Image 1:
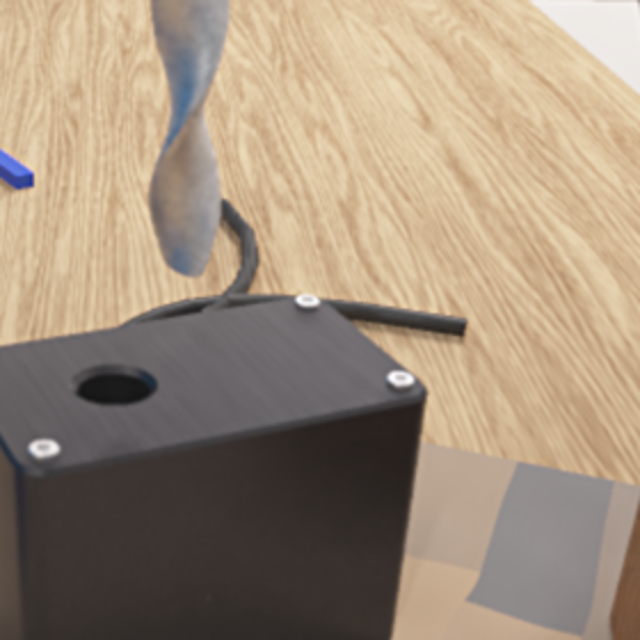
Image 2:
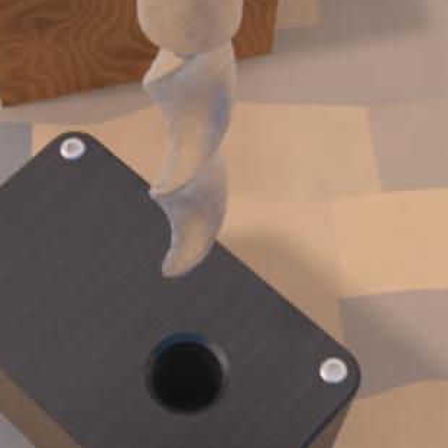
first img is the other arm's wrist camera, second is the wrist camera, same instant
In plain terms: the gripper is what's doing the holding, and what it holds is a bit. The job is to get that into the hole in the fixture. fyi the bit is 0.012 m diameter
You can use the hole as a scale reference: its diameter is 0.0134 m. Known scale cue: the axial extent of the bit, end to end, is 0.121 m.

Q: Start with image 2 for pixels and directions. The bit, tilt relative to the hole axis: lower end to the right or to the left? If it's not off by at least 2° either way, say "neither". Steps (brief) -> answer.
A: Lower end at [188, 252]
50 mm back along its center line: [189, 93]
If it were straight, that would be at [189, 93]
The difference has a component of 0.0 px to the right
At about 7.73 px/mm, that's 0.0 / 7.73 = 0.0 mm
Its top leans asin(0.0 / 50) = 0° that way
=> neither

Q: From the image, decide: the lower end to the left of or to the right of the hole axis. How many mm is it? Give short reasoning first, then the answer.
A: Lower end at [188, 252], hole at [187, 373]
Gap along the axis ≈ 25.9 mm
Pushed straight in, it lands at [188, 308]
Its miss has a component of 0.6 px to the right
Scale that way ≈ 5.36 px/mm
Offset = 0.6 / 5.36 = 0.1 mm
=> 0.1 mm right

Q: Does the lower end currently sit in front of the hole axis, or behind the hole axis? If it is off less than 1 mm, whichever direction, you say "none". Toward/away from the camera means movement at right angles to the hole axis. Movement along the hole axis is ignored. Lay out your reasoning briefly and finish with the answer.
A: Image 2: lower end at [188, 252], hole at [187, 373]
Image 1: lower end at [182, 264], hole at [114, 384]
Let g be the gap along the axis, d the offset away from image 2's camera, and s the offset to the right in image 2
s ≈ 0.1 mm
In image 2 it looks 20.2 mm out along the axis: 0.31 g + 0.95 d = 20.2
In image 1 it looks 20.1 mm out along the axis: 0.88 g - 0.21 d - 0.43 s = 20.1
Solving: g = 25.9 mm, d = 12.8 mm
=> Behind
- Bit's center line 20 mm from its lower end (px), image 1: [185, 146]
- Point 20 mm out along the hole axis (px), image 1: [113, 282]
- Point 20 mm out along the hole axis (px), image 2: [187, 335]
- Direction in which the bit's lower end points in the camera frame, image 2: [0.01, 0.45, 0.89]
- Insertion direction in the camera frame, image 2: [0.01, 0.45, 0.89]
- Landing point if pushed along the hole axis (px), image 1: [178, 400]
